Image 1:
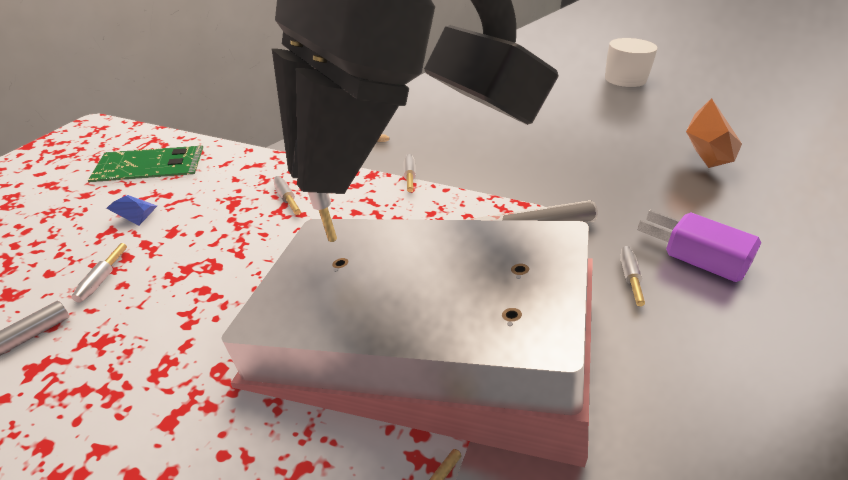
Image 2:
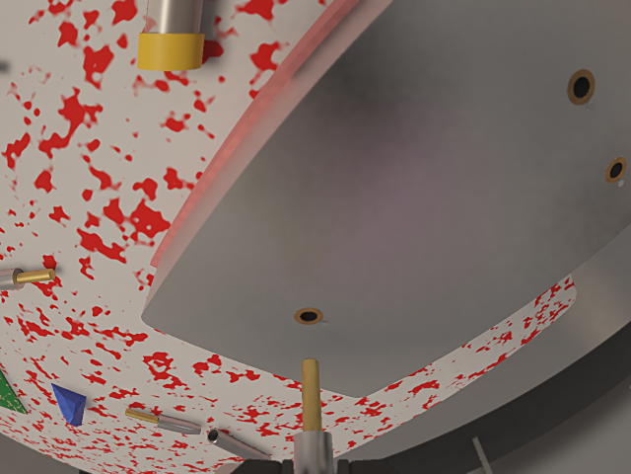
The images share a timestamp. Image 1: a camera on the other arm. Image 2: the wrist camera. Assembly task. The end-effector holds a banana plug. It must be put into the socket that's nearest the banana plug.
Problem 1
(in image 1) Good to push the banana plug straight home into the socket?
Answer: Yes. It's lined up and straight, so push it straight in.
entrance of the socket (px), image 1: [340, 263]
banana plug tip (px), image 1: [332, 240]
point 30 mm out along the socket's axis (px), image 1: [322, 205]
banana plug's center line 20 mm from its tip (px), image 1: [320, 200]
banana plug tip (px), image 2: [309, 360]
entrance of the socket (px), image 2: [308, 316]
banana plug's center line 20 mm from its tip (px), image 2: [313, 445]
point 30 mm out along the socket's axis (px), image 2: [313, 433]
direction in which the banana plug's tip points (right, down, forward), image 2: [-0.04, -0.66, 0.75]
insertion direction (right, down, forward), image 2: [-0.04, -0.66, 0.75]
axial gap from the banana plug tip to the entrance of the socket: 0.0125 m
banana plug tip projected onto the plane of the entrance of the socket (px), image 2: [308, 316]
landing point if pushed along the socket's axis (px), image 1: [340, 263]
